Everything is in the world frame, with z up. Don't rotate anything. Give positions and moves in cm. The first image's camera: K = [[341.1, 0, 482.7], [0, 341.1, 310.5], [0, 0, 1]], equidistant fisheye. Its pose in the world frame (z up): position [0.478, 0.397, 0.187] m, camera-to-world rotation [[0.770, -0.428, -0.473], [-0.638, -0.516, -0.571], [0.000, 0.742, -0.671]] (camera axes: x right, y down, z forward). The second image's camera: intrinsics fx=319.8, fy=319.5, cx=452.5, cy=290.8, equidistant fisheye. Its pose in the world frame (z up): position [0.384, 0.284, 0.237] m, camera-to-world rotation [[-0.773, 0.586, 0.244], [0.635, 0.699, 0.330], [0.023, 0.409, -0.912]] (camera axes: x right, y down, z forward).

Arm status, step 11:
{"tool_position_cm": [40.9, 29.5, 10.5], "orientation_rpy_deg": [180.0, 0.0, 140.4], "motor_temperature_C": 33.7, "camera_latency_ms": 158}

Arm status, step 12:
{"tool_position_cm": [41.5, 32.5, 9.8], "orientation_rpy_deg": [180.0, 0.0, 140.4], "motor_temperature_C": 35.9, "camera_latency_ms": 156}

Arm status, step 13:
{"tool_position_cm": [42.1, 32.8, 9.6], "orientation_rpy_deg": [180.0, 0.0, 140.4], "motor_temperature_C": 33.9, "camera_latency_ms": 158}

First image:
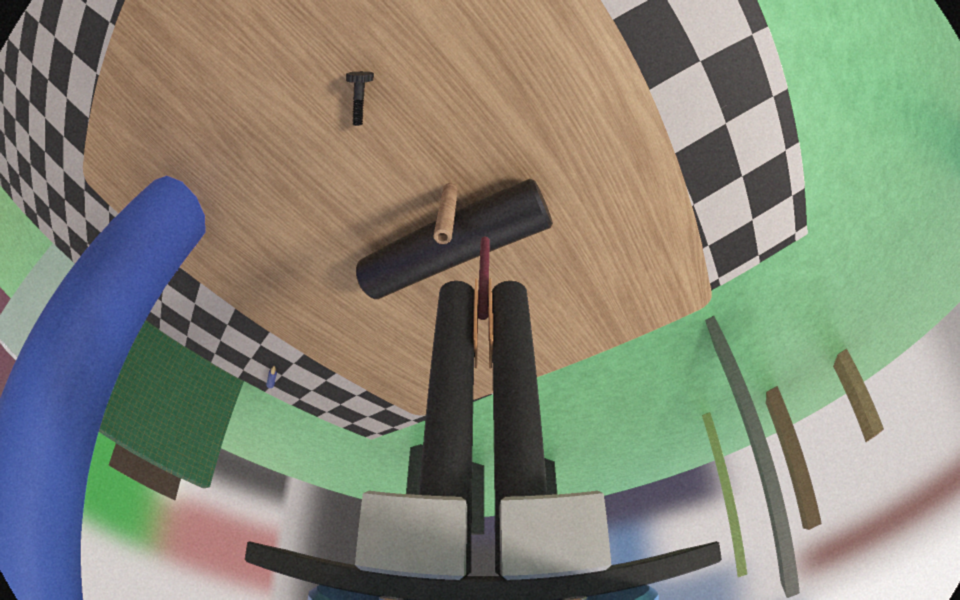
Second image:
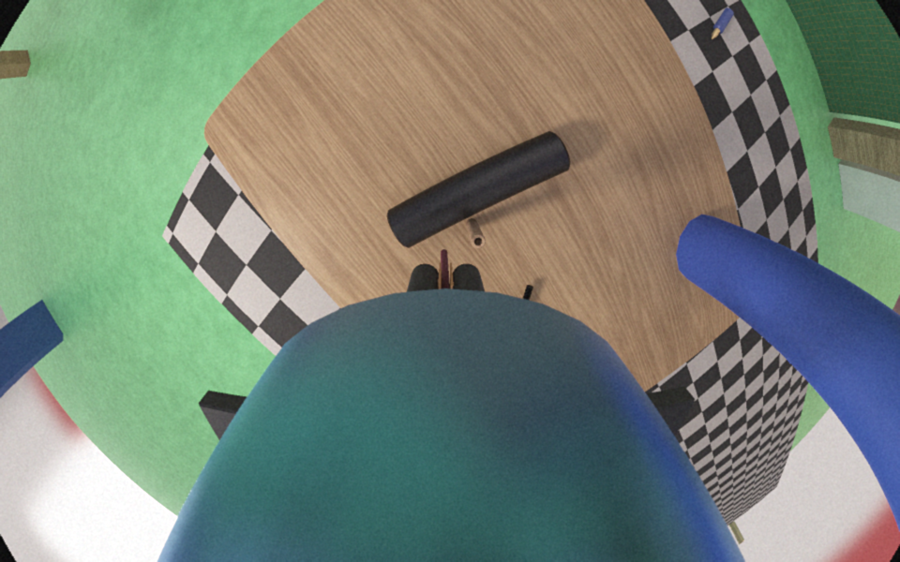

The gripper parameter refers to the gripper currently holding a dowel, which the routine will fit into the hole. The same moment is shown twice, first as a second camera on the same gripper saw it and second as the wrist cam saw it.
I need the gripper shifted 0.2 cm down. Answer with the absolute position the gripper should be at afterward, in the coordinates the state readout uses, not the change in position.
[42.1, 32.8, 9.4]
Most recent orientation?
[180.0, 0.0, 140.4]
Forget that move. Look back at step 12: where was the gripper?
[41.5, 32.5, 9.8]
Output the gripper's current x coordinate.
42.1
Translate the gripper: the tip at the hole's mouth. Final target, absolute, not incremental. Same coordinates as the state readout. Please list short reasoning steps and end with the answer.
Now at [42.1, 32.8, 9.6]
Move by [-1.9, 1.0, -0.8]
x: 42.1 - 1.9 = 40.2
y: 32.8 + 1.0 = 33.8
z: 9.6 - 0.8 = 8.8
Final answer: [40.2, 33.8, 8.8]
